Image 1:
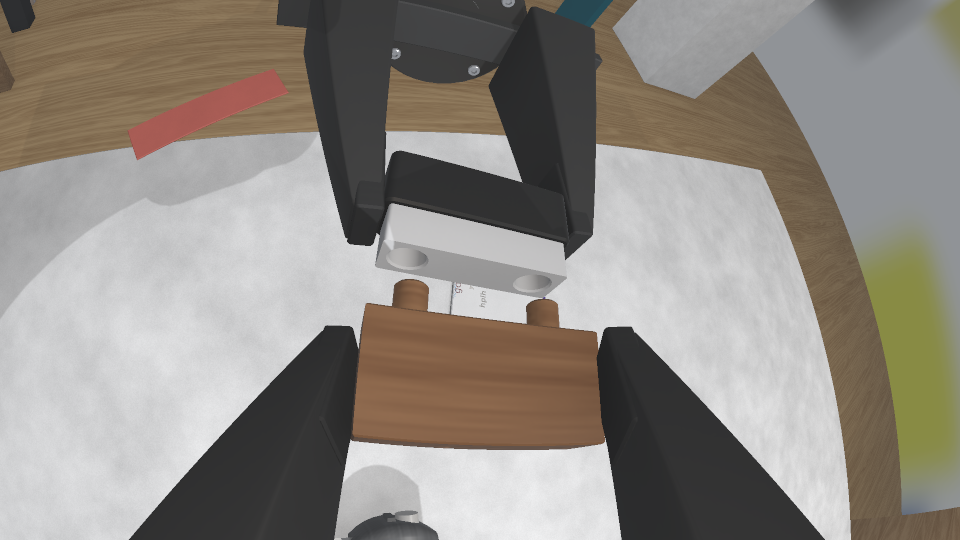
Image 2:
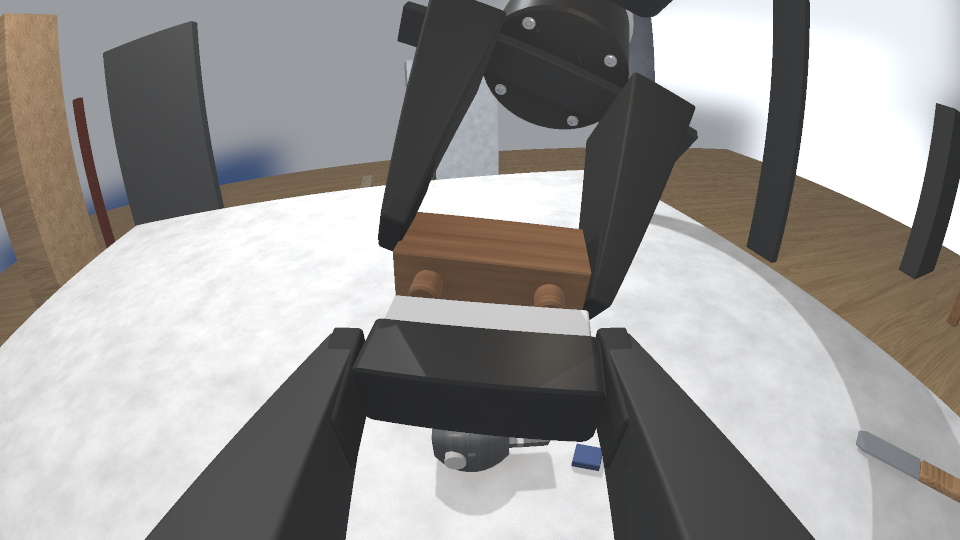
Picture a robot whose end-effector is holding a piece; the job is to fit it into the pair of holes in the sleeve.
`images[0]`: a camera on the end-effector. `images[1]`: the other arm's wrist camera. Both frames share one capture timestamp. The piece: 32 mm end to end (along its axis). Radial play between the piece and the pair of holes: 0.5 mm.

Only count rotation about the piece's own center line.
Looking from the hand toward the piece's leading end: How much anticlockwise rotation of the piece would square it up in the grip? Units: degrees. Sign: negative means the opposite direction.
18

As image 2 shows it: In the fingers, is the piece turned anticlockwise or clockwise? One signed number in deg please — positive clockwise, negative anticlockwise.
-18

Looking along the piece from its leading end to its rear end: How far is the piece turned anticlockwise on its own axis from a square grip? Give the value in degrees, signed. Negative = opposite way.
18

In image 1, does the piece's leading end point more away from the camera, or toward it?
Away
